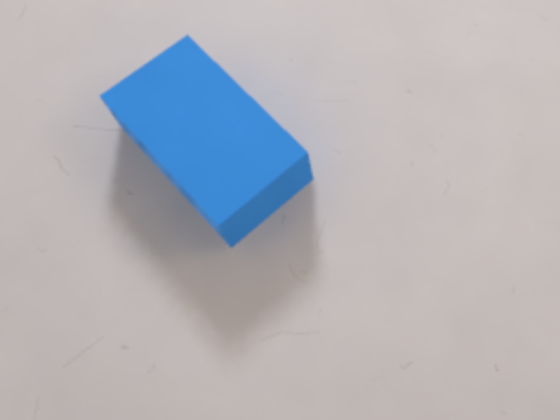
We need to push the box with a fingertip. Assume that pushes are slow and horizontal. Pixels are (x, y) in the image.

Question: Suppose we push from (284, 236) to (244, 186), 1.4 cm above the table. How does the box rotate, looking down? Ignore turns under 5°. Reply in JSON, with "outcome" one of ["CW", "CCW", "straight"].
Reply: {"outcome": "straight"}
